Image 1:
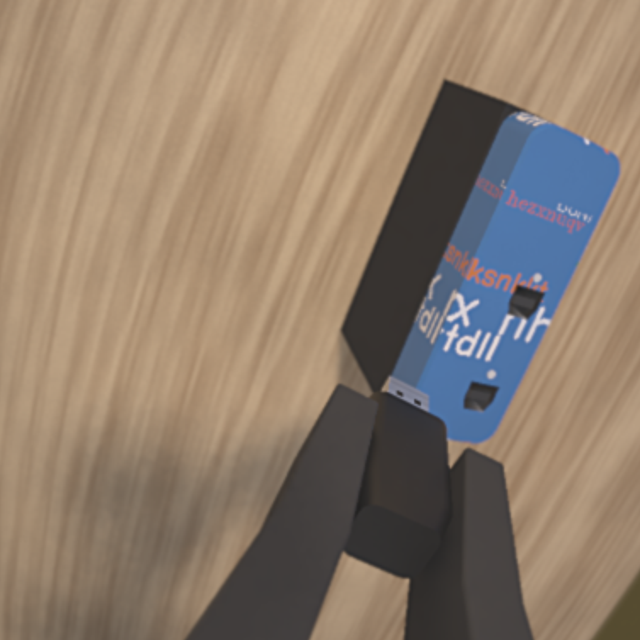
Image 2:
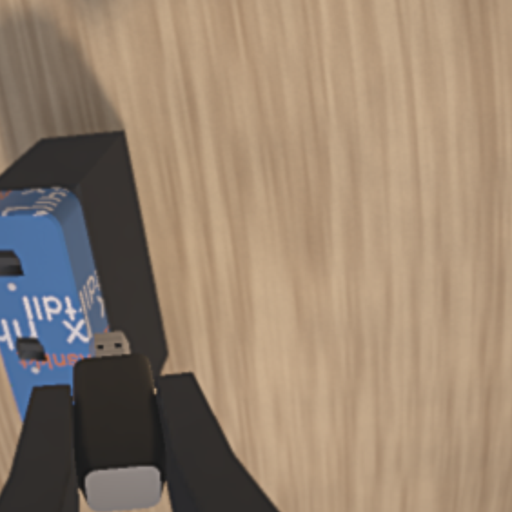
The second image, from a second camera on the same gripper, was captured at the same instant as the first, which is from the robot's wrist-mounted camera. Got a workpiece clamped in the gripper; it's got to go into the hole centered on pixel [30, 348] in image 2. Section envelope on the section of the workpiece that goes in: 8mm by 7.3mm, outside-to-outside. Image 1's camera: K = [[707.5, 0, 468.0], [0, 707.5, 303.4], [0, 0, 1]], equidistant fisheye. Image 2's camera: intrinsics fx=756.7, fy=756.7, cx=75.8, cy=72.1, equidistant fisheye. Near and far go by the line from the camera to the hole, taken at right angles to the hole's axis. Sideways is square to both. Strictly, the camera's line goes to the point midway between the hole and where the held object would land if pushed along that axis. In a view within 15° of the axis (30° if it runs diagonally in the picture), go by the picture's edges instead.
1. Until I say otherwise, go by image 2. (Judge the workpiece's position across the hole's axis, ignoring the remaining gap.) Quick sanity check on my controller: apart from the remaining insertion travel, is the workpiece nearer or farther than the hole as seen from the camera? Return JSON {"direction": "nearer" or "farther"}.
{"direction": "nearer"}

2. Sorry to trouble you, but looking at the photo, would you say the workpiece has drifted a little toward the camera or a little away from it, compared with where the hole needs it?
toward

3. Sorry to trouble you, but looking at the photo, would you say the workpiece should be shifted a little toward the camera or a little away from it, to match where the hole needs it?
away

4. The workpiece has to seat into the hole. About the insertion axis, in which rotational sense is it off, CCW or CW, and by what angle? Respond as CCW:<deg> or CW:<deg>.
CW:7

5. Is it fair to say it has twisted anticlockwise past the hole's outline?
No

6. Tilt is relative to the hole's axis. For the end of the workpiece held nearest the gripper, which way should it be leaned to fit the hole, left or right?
left

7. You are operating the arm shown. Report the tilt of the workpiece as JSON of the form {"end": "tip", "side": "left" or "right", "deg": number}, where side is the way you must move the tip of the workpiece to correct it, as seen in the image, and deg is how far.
{"end": "tip", "side": "right", "deg": 16}

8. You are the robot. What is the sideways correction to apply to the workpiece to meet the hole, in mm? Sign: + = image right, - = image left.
-14.9 mm

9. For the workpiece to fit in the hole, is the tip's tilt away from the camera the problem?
Yes
